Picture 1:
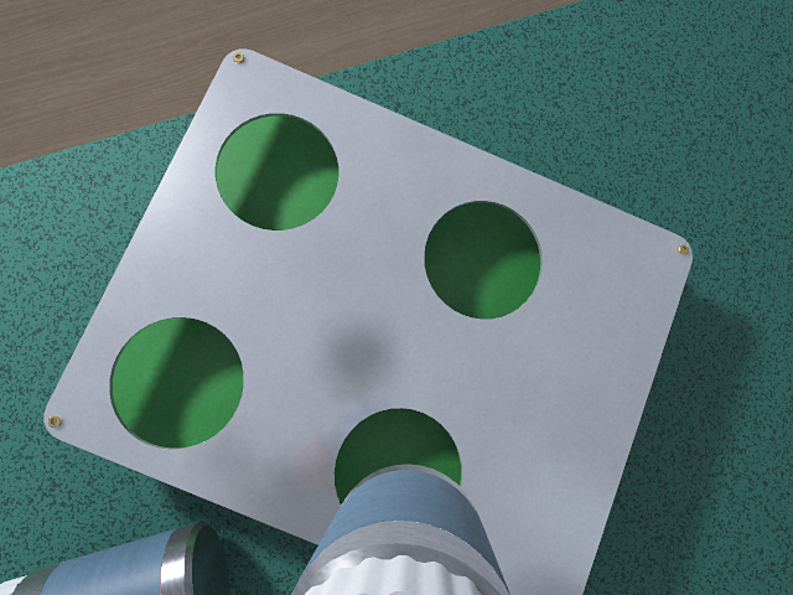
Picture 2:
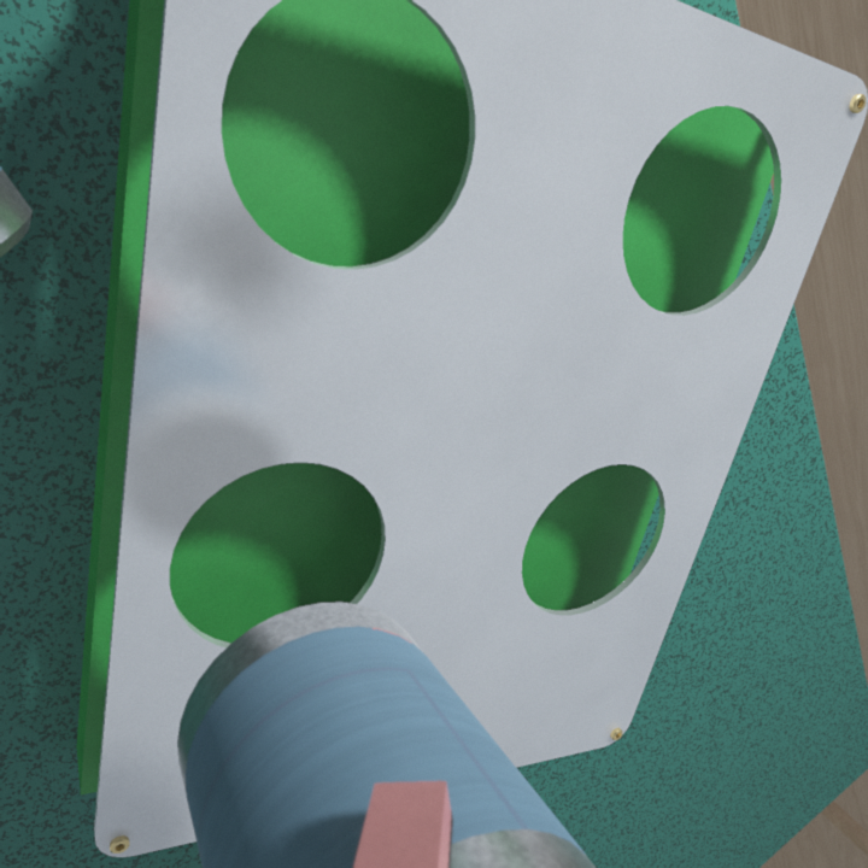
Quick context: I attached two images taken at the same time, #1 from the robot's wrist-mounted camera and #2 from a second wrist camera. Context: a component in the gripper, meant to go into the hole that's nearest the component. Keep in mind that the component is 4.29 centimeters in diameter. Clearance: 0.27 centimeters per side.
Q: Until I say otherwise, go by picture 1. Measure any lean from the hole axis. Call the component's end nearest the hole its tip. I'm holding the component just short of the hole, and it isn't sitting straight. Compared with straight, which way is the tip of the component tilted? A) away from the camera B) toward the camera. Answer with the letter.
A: A
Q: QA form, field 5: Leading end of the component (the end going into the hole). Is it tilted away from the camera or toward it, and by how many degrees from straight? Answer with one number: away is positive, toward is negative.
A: 3.4°
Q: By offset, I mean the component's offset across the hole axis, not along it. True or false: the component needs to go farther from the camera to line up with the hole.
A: False
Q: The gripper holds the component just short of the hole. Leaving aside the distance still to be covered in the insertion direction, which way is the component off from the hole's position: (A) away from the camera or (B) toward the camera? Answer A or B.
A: A
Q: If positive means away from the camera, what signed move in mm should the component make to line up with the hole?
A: -8 mm
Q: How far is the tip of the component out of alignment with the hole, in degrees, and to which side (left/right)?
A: 6.4 degrees, right
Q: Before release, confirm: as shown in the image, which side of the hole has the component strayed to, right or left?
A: Left
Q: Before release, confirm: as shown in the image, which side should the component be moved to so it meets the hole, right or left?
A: Right
